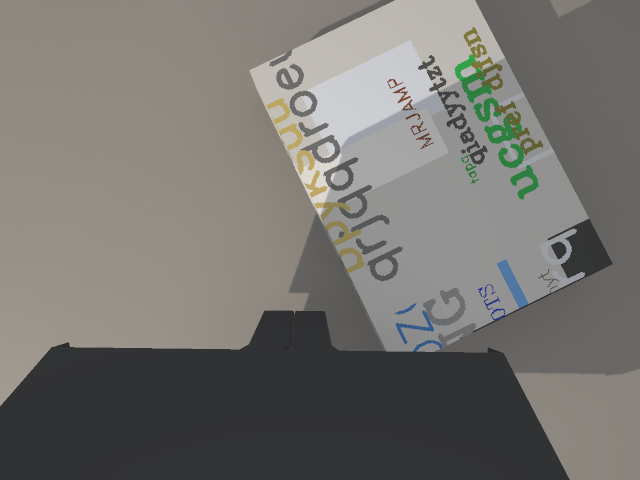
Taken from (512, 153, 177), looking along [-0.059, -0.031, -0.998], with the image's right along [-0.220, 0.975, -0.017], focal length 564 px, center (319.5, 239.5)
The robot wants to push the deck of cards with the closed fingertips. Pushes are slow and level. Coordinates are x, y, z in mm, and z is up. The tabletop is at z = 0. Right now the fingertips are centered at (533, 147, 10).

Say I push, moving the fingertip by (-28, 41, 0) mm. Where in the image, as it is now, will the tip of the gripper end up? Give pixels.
(451, 280)

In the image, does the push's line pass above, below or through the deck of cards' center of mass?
Below it

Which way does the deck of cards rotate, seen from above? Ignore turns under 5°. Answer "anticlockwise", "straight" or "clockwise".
anticlockwise

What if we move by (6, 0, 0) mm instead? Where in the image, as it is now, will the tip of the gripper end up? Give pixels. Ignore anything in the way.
(290, 363)
